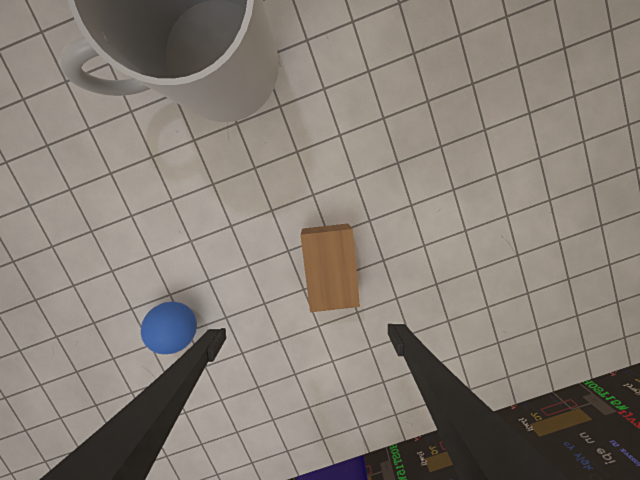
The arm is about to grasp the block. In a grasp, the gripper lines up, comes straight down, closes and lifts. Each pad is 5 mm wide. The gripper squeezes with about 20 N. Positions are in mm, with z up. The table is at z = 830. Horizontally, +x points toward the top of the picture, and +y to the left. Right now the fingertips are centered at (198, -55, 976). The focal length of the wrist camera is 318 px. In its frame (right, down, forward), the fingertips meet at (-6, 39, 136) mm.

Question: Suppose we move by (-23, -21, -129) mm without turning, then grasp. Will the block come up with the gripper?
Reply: Yes

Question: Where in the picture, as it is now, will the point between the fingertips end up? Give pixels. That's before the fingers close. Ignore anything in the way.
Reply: (336, 285)
